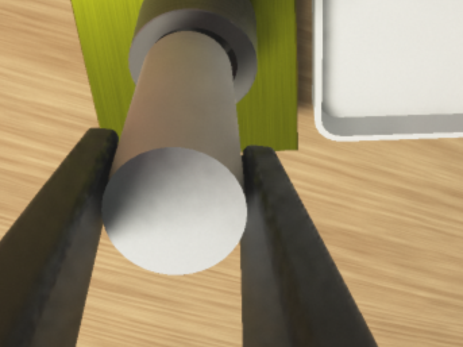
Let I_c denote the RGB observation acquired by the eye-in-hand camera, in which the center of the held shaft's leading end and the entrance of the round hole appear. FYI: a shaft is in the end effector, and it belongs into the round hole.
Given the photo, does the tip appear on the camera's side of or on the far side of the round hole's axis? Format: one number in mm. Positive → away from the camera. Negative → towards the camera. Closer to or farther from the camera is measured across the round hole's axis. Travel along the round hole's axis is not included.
0

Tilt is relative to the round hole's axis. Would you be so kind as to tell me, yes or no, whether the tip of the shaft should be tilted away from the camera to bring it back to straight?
No

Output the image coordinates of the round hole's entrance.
(192, 65)

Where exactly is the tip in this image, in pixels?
(186, 74)

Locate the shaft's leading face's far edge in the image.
(182, 116)

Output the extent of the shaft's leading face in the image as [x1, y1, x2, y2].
[141, 31, 231, 116]

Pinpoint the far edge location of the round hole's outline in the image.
(188, 101)

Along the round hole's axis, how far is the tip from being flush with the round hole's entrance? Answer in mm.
5 mm

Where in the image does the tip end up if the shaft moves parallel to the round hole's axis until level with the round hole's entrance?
(188, 64)

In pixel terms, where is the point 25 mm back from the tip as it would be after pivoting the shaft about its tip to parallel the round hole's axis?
(180, 129)
